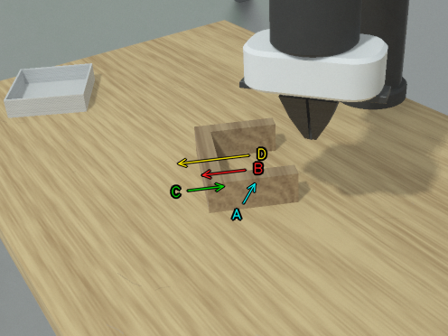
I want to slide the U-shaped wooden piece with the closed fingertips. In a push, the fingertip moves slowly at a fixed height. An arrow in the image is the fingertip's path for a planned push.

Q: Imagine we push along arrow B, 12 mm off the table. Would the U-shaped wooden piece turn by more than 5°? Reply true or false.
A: true
